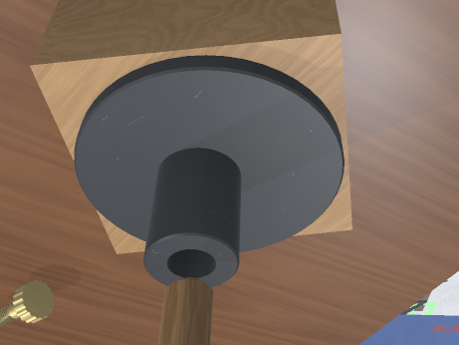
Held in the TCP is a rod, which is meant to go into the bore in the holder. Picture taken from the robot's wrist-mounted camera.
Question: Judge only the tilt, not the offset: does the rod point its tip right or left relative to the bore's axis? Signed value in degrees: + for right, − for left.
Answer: 0
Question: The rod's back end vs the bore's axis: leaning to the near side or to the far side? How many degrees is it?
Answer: 2 degrees to the near side
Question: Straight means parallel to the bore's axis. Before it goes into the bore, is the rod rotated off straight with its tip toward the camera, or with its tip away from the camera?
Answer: It's rotated with its tip away from the camera.
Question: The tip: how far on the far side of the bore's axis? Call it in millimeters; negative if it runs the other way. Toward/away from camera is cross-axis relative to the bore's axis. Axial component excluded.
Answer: 0
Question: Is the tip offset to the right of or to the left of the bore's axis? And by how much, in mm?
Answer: 0 mm
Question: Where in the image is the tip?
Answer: (189,287)
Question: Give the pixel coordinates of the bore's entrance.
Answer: (191,264)
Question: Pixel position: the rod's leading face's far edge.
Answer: (188,297)
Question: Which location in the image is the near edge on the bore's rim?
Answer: (193,249)
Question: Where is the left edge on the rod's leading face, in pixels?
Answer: (173,286)
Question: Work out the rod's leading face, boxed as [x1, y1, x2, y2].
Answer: [173, 277, 206, 297]
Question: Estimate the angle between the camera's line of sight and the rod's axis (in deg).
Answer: 54
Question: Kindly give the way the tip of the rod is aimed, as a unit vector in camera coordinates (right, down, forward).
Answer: [-0.07, -0.62, 0.78]
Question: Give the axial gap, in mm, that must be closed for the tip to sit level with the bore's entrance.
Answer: 6 mm
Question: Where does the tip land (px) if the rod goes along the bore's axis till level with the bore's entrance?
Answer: (192,263)
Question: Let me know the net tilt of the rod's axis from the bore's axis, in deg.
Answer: 2
